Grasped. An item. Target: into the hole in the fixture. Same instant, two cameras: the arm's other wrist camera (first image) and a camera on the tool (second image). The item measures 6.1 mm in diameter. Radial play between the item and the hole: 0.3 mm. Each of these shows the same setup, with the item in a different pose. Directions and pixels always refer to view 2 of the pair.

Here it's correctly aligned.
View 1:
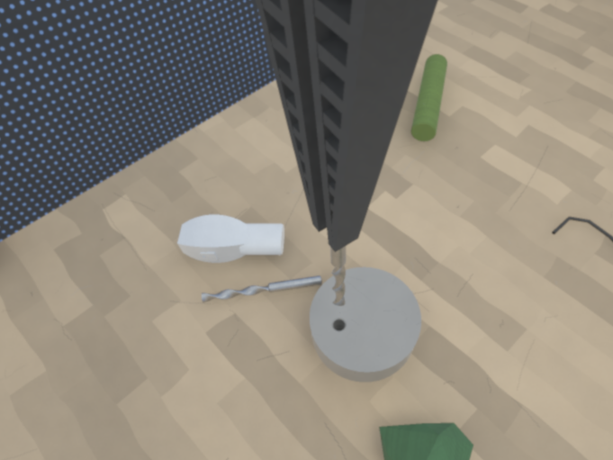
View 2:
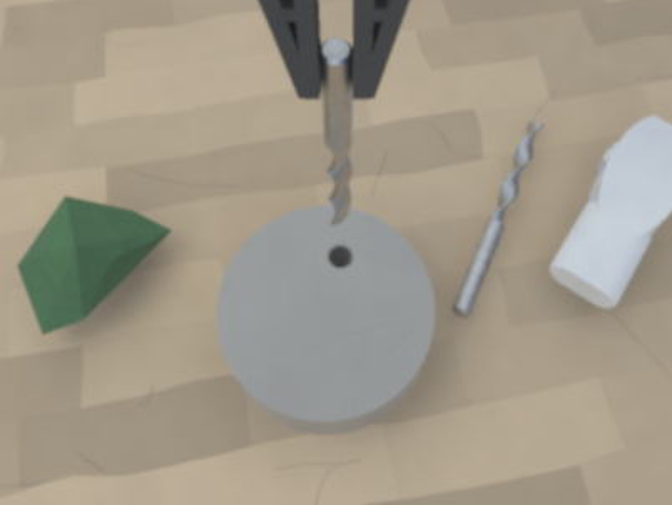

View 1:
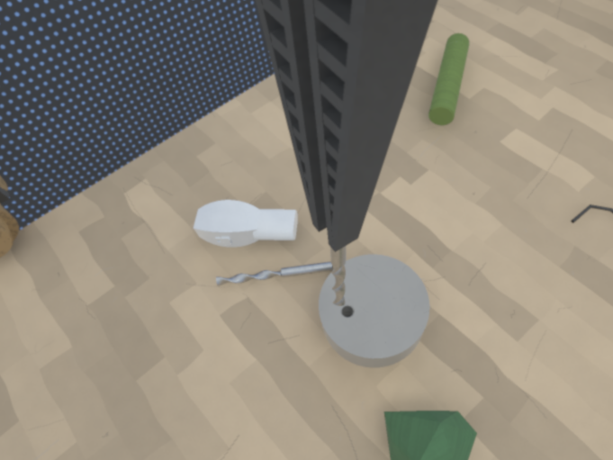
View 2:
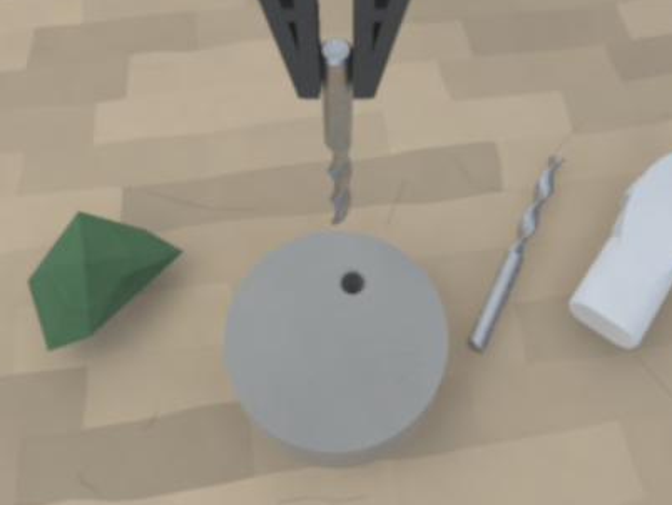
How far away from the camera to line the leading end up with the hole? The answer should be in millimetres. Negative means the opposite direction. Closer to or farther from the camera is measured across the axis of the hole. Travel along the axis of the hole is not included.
-6
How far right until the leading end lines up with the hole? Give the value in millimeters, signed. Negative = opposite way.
3
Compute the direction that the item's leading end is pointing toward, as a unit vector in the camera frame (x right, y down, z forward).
[0.00, 0.52, 0.85]
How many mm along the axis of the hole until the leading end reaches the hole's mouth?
28 mm

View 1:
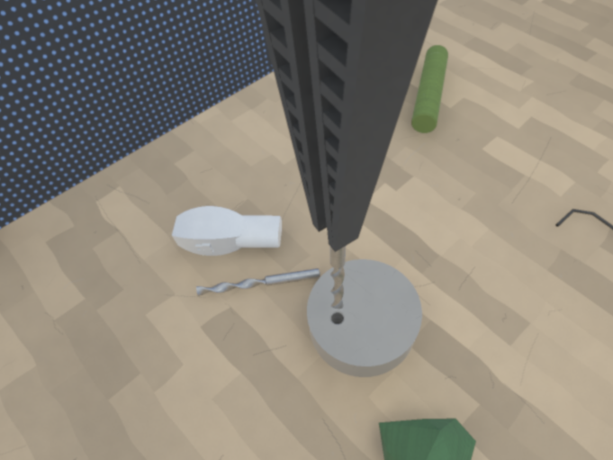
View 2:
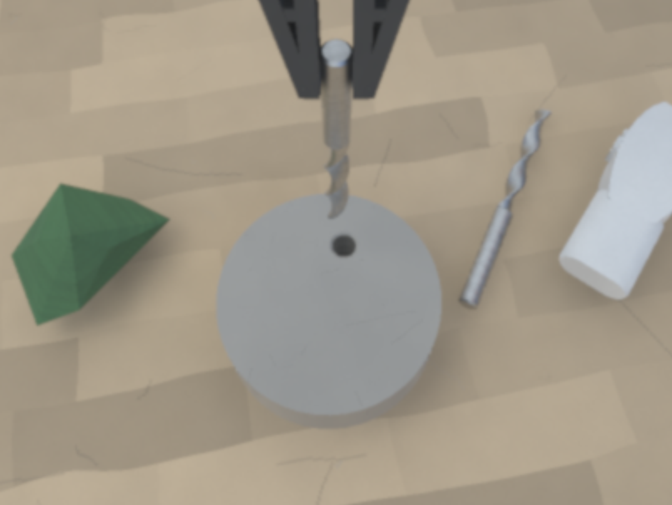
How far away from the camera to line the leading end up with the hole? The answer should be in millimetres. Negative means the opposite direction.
-1
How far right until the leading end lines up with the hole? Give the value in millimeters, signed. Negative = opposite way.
2
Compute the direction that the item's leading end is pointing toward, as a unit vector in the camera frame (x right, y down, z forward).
[-0.01, 0.50, 0.87]
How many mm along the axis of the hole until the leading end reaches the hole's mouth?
20 mm
